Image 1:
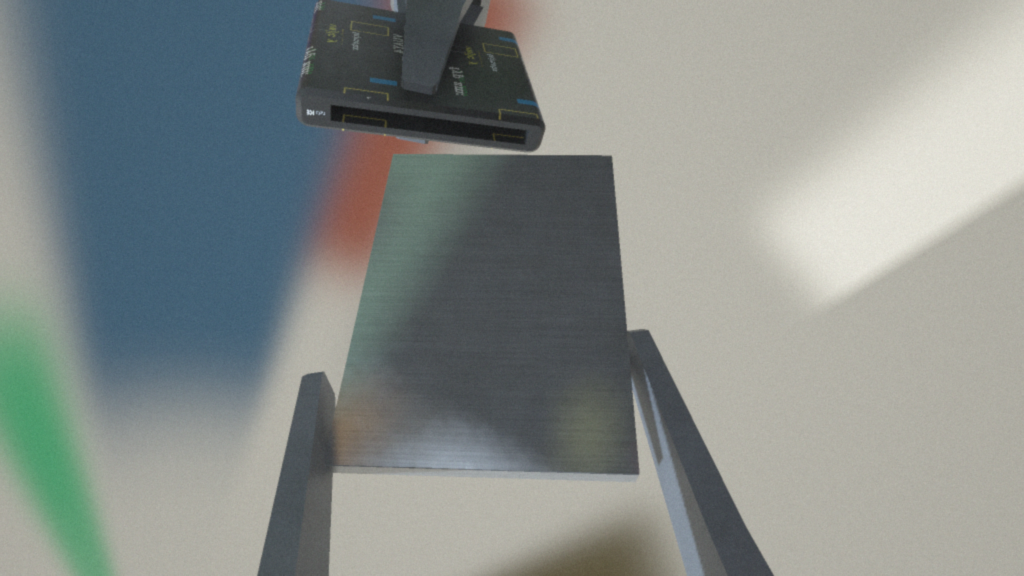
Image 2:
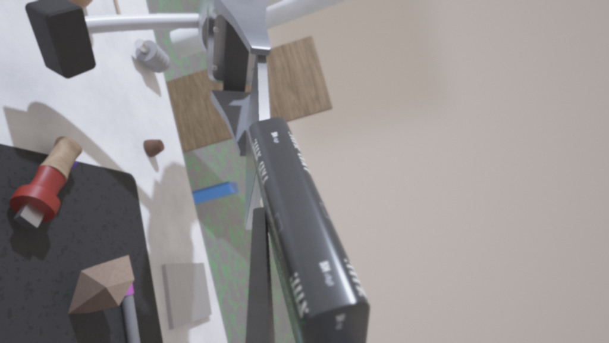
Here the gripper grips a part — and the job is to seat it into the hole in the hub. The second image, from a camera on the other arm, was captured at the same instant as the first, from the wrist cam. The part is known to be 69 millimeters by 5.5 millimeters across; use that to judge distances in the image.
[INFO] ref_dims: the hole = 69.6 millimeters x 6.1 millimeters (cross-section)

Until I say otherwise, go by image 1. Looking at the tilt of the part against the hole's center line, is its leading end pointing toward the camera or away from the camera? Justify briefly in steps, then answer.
Leading end at (502, 160)
50 mm back along its center line: (493, 289)
If it were straight, that would be at (527, 271)
The difference has a component of 16.1 px away from the camera
At about 2.58 px/mm, that's 16.1 / 2.58 = 6.2 mm
Its back end leans asin(6.2 / 50) = 7° that way, so its leading end points toward the camera
So: toward

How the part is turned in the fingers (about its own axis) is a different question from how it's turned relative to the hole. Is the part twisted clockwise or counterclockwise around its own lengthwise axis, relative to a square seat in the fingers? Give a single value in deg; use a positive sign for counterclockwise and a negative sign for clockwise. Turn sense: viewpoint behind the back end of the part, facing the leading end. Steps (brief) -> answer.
Across its leading end, its midline runs from (394, 159) to (611, 161)
Square in the fingers, that would run from (394, 158) to (610, 162)
So it's rolled about 1° counterclockwise
So: 1

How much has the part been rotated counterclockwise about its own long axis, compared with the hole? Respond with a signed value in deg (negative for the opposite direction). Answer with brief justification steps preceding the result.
Across its leading end, its midline runs from (394, 159) to (611, 161)
Matched to the hole, that would run from (393, 137) to (604, 181)
So it's rolled about 15° counterclockwise
So: 15

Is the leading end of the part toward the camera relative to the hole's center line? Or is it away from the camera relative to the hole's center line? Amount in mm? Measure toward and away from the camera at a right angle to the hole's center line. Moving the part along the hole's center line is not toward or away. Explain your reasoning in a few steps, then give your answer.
Image 1: leading end at (502, 160), hole at (433, 125)
Image 2: leading end at (256, 195), hole at (279, 204)
Let g be the gap along the axis, d the offset away from image 1's camera, and s the offset to the right in image 1
s ≈ 20.9 mm
In image 1 it looks 12.0 mm out along the axis: 0.52 g + 0.85 d - 0.08 s = 12.0
In image 2 it looks 8.7 mm out along the axis: 0.72 g - 0.28 d - 0.63 s = 8.7
Solving: g = 29.6 mm, d = -2.0 mm
So: toward, 2.0 mm

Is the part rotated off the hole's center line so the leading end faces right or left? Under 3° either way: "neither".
right

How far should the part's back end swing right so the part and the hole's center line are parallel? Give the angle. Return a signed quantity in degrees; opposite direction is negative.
11

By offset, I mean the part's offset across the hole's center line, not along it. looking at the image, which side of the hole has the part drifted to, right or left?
right
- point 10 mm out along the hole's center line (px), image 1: (434, 141)
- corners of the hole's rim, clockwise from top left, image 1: (330, 104), (529, 130), (525, 144), (330, 120)
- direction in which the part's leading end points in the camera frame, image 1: [0.04, -0.82, 0.58]
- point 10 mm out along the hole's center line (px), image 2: (274, 190)
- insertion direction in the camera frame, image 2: [0.27, 0.61, -0.74]
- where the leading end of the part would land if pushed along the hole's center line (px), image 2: (267, 236)
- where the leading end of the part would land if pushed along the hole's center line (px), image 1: (491, 112)

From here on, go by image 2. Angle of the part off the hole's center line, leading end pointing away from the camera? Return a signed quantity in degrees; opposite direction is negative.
8

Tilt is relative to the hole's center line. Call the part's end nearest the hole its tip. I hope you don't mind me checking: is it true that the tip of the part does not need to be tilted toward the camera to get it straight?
No
